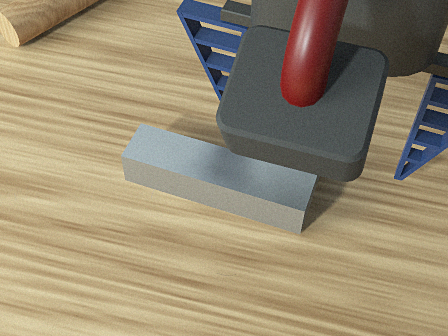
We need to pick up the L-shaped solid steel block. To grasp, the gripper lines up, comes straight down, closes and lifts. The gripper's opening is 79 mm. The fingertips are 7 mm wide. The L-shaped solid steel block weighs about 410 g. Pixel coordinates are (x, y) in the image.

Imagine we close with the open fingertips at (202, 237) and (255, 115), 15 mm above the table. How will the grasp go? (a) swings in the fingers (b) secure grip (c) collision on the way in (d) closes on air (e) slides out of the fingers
b
